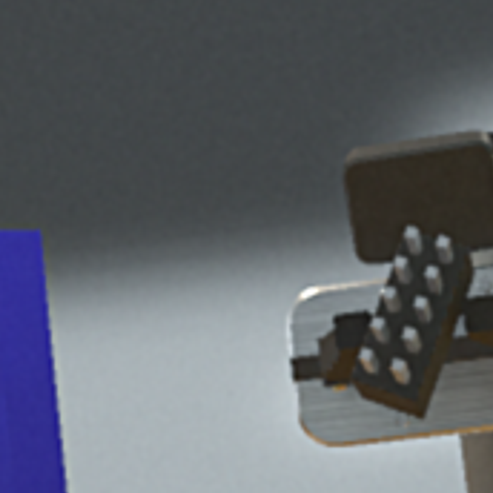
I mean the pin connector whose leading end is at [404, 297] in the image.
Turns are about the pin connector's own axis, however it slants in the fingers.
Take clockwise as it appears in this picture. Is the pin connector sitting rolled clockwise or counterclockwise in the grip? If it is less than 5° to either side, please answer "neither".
Clockwise

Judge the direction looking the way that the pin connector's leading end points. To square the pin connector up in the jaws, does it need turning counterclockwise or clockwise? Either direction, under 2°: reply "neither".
Clockwise

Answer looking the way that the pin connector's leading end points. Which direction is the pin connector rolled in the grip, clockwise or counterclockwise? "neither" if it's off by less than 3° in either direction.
Counterclockwise
